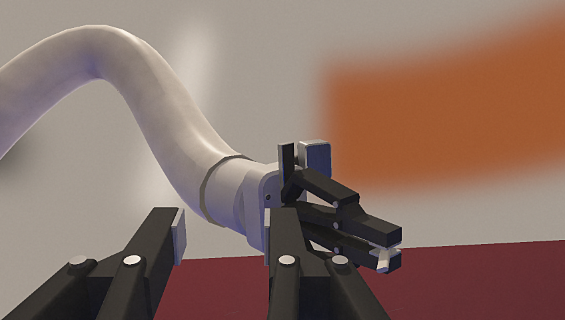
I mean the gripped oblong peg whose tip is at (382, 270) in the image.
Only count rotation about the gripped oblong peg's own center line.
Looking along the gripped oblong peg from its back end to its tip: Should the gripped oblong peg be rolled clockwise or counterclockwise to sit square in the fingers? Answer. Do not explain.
counterclockwise
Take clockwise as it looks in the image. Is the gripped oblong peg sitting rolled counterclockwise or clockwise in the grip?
counterclockwise
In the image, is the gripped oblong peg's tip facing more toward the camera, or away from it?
toward
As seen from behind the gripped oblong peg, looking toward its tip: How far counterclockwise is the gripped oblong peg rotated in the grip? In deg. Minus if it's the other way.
-22
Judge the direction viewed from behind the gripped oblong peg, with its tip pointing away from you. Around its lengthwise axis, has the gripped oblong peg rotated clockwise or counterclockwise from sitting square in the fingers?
clockwise
